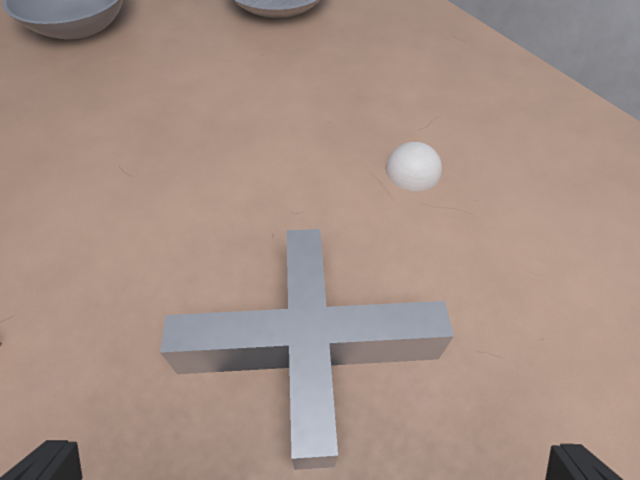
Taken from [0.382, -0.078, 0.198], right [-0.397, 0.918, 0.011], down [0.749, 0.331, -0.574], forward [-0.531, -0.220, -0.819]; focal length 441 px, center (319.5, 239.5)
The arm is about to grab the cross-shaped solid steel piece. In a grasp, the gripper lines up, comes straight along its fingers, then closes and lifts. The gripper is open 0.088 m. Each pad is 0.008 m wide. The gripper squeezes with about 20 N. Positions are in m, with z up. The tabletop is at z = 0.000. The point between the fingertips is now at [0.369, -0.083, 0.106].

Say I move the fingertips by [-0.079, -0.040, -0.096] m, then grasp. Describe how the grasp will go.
A finger hits the cross-shaped solid steel piece on the way in.

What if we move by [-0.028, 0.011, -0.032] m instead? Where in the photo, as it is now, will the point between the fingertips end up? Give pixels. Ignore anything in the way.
[390, 392]
